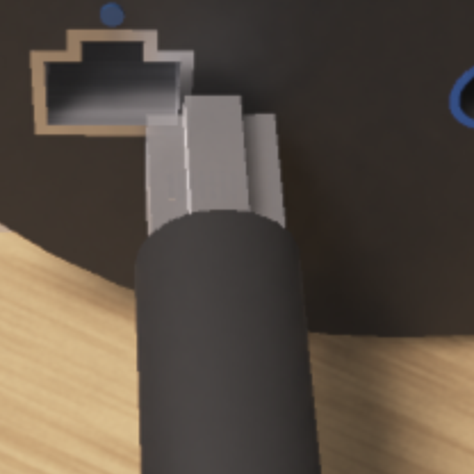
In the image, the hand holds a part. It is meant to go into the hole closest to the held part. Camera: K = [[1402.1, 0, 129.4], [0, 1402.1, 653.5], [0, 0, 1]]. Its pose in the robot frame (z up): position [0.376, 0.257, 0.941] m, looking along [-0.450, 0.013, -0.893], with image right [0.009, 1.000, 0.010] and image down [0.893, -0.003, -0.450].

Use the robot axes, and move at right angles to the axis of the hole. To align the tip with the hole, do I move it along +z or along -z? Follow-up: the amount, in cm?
+z, 0.38 cm
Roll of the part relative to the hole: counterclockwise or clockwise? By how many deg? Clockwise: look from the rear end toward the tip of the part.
0°
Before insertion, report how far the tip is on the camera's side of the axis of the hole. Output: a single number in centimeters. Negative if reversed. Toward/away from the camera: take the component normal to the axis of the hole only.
-0.43
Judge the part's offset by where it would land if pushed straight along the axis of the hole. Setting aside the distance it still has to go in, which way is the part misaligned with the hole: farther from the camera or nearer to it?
Farther
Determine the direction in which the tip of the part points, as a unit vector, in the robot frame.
[-1.00, -0.01, 0.00]
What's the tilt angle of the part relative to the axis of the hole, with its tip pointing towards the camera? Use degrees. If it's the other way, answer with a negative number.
0
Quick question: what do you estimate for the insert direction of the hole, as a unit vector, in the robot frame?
[-1.00, 0.00, 0.00]
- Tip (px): x=208, y=141
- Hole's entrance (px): x=112, y=94
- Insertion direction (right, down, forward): [-0.01, -0.89, 0.45]
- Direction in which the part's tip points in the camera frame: [-0.02, -0.89, 0.45]
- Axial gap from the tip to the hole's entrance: 0.18 cm
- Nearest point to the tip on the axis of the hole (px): x=112, y=108
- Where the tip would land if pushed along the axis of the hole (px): x=207, y=127
